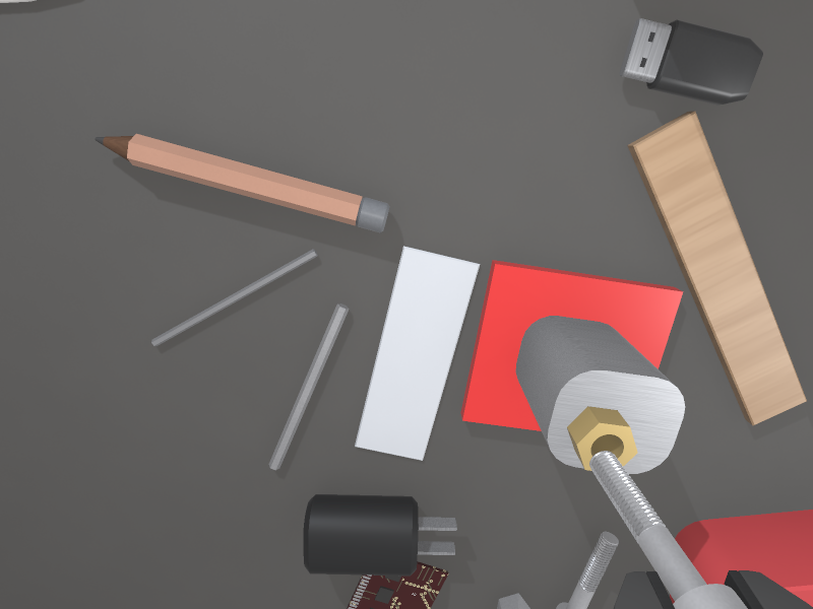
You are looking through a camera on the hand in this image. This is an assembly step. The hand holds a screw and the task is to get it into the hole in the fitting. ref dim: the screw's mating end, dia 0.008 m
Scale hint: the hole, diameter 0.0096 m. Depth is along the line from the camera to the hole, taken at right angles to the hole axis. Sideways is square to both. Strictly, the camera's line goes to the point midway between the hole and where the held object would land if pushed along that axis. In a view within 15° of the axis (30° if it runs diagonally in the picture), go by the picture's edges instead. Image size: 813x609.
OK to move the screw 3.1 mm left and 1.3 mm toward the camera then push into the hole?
Not yet. That move goes the wrong way. Swing the screw's back end 2 degrees left and 8 degrees toward the camera, pivoting on its tip. Shift the screw 3.1 mm right and 1.3 mm toward the camera. Then guide it straight in.
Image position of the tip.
(602, 461)
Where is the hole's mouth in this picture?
(607, 448)
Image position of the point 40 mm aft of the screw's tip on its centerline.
(683, 581)
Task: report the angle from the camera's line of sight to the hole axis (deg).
38 degrees
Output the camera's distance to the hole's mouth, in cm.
17.1 cm
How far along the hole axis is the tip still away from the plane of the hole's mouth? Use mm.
2.0 mm
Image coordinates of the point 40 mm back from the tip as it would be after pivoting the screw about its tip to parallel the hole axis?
(667, 569)
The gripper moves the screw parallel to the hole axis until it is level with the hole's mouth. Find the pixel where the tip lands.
(599, 457)
